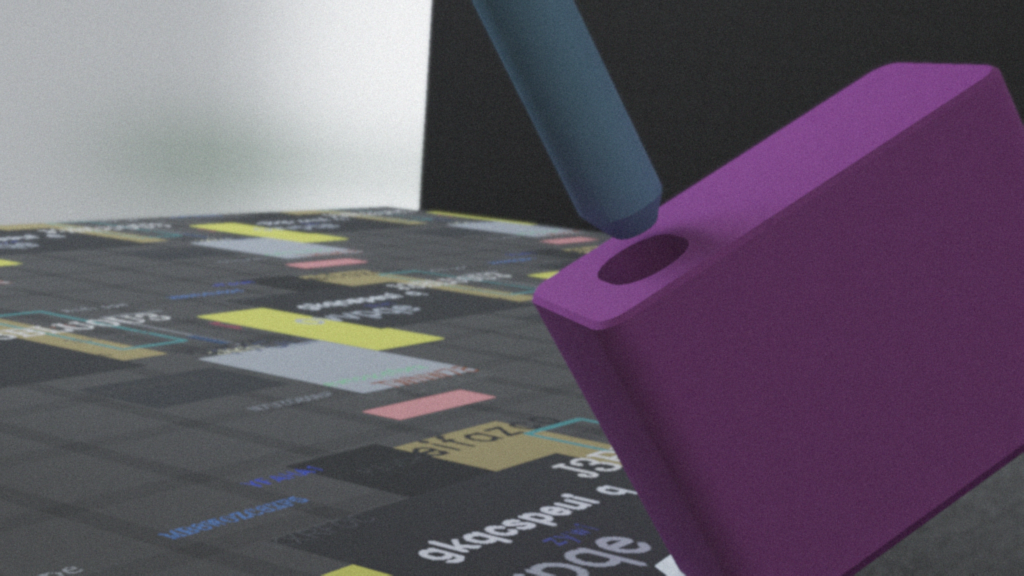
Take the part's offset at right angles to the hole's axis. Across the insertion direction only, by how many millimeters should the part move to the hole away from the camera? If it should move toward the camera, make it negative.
-7.0 mm
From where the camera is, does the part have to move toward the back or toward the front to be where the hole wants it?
front
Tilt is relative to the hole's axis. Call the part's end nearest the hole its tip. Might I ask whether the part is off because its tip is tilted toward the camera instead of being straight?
No
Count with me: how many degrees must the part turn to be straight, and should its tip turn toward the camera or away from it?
3 degrees, toward the camera.
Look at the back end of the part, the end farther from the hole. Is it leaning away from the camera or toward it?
Toward it
